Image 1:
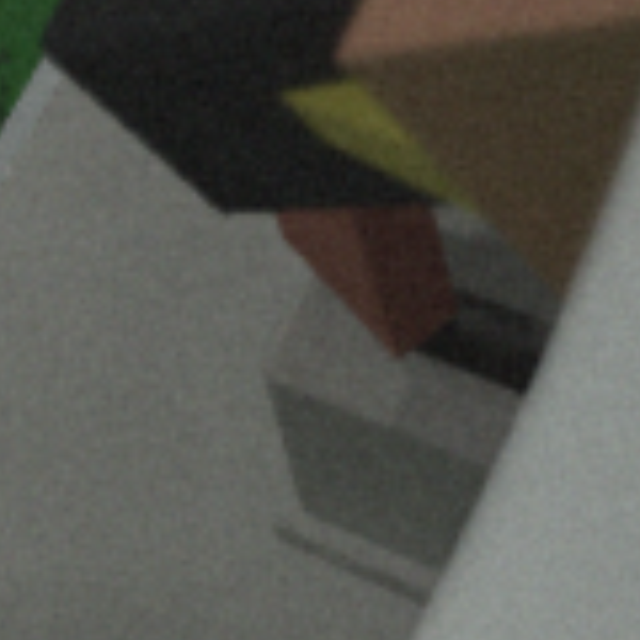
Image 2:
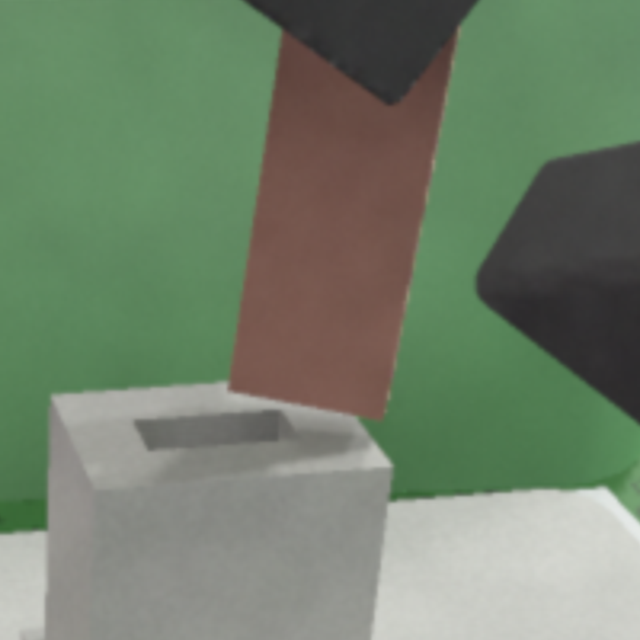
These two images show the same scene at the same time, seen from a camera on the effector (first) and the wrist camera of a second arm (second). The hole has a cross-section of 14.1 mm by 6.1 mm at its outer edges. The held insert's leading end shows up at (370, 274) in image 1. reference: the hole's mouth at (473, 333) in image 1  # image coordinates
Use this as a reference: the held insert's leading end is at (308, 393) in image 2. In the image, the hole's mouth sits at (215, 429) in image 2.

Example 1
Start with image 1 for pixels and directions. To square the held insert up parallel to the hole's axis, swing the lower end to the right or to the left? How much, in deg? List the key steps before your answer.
Lower end at (370, 274)
10 mm back along its center line: (346, 202)
If it were straight, that would be at (357, 204)
The difference has a component of 10.5 px to the left
At about 14.1 px/mm, that's 10.5 / 14.1 = 0.7 mm
Its upper end leans asin(0.7 / 10) = 4° that way, so its lower end points to the right
So: Left, 4°
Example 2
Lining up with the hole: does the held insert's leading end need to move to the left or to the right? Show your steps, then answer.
Lower end at (370, 274), hole at (473, 333)
Gap along the axis ≈ 3.0 mm
Pushed straight in, it lands at (373, 294)
Its miss has a component of 94.7 px to the left
Scale that way ≈ 13.08 px/mm
Offset = 94.7 / 13.08 = 7.2 mm
So: Right
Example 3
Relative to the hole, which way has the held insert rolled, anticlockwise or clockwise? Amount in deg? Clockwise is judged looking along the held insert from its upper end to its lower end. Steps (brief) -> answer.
Across its lower end, its midline runs from (340, 299) to (399, 250)
Matched to the hole, that would run from (354, 308) to (385, 242)
So it's rolled about 26° clockwise
So: Clockwise, 26°
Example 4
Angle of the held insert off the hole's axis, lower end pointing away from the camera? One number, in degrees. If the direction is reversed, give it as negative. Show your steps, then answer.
Lower end at (370, 274)
10 mm back along its center line: (346, 202)
If it were straight, that would be at (357, 204)
The difference has a component of 3.2 px further from the camera
At about 12.52 px/mm, that's 3.2 / 12.52 = 0.3 mm
Its upper end leans asin(0.3 / 10) = 2° that way, so its lower end points nearer to the camera
So: -2
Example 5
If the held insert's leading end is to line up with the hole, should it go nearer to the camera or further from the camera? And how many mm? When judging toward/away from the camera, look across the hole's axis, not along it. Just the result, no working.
Nearer, 4.3 mm
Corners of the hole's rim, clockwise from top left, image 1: (404, 267), (574, 332), (544, 403), (372, 335)
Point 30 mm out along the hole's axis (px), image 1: (453, 102)
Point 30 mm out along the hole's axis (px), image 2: (239, 107)
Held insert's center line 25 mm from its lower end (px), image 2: (355, 124)
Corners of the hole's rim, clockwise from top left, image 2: (131, 420), (280, 409), (301, 439), (148, 450)
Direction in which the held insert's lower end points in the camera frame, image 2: [-0.08, 0.89, 0.46]
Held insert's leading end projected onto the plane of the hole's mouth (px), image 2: (305, 423)
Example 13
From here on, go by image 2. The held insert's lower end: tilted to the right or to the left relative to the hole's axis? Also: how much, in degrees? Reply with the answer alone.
Left, 4°
